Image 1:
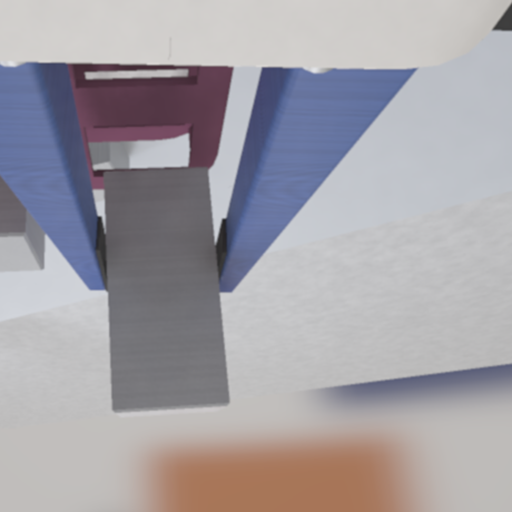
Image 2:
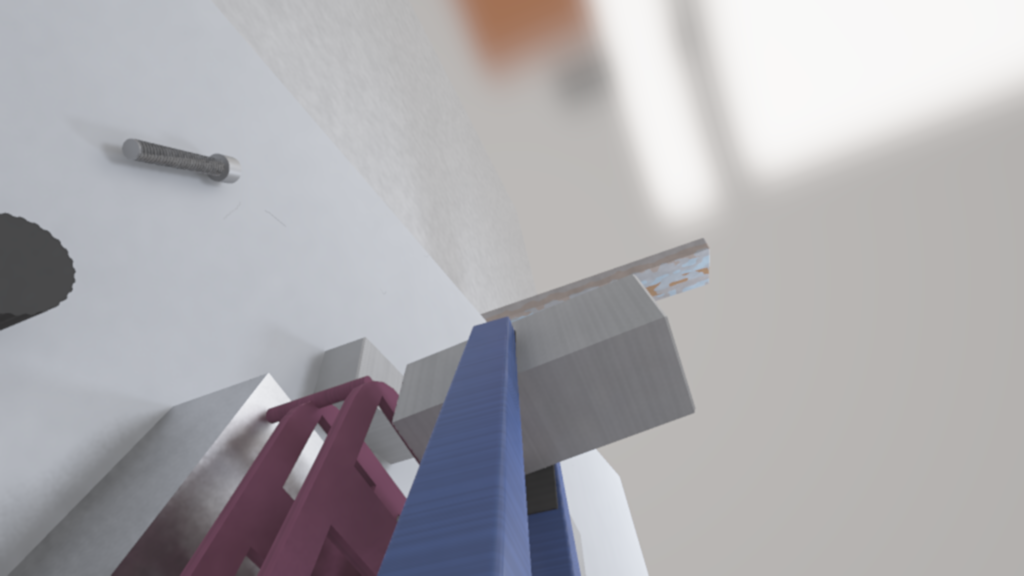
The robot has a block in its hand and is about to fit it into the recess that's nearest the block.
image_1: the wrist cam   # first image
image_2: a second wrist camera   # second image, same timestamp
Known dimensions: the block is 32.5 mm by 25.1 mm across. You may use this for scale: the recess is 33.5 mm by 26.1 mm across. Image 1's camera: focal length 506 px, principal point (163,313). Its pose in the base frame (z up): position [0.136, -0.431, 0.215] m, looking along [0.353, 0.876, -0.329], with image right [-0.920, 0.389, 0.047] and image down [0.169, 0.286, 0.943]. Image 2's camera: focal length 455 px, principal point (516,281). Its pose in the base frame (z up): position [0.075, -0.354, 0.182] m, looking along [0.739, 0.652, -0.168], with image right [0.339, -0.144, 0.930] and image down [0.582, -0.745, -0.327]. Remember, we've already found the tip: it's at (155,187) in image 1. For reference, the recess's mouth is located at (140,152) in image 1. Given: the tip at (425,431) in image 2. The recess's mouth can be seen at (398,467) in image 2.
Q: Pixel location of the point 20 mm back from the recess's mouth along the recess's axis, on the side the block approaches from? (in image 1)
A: (142,205)
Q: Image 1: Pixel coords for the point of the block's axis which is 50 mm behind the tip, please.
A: (165,333)
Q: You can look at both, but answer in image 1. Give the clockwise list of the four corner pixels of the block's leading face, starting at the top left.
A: (106,171), (205,166), (198,201), (112,205)
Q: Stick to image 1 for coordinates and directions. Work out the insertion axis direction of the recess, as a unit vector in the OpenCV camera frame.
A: [-0.05, -0.94, 0.33]
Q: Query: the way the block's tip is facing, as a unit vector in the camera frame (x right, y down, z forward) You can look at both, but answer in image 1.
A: [-0.06, -0.97, 0.25]
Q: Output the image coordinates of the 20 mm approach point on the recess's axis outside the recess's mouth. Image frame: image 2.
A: (461,449)
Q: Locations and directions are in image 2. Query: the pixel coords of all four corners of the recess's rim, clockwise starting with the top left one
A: (382,395), (432,469), (416,545), (354,466)
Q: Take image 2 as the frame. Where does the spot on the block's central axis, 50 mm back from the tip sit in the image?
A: (584,370)
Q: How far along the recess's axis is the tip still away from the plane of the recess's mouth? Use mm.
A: 9.7 mm
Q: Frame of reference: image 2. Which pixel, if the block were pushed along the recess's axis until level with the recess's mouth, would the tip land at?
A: (395,440)
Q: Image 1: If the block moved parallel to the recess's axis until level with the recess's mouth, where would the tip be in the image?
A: (154,163)
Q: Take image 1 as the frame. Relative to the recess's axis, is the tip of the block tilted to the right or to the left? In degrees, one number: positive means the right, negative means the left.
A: -1
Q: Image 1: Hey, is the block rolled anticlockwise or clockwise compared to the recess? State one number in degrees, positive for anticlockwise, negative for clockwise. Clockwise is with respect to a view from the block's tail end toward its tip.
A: 0
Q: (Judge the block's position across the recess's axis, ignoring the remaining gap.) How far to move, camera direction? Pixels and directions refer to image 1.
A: 6.1 mm toward the camera.
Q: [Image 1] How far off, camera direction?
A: 6.1 mm too far from the camera.
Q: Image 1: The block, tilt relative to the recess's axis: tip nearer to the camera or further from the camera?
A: nearer
